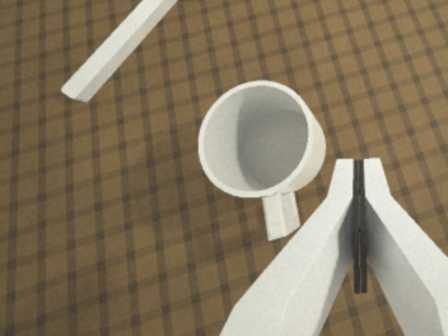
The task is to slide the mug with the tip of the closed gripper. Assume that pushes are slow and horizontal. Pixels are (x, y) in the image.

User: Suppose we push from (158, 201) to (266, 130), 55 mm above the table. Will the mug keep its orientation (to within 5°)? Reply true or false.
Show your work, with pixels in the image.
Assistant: In the image, it goes mostly right.
The center of mass is at (275, 151). Projected to the push's height, it's at (269, 149).
The push's line passes above the center of mass.
Pushing right, above the center of mass, turns it clockwise.
Answer: false
